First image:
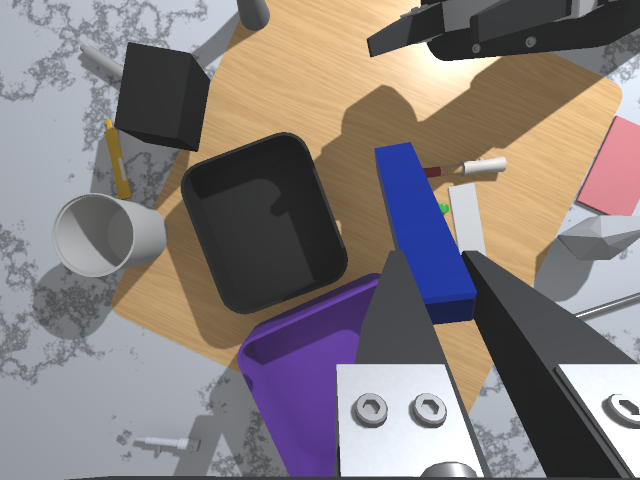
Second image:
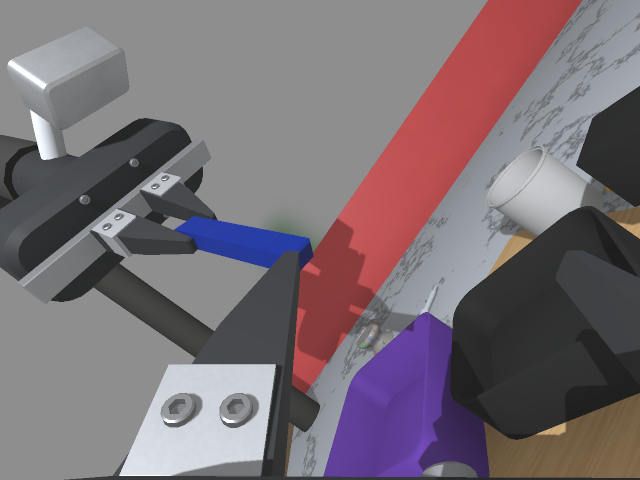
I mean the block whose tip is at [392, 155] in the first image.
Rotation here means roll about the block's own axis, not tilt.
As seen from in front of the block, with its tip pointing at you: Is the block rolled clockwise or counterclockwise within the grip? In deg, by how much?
Clockwise, 10.7°
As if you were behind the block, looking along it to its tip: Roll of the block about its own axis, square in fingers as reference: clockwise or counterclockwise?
Counterclockwise
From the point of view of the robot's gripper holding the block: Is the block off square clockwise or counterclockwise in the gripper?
Counterclockwise
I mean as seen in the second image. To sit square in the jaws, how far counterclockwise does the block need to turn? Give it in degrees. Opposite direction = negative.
10.7
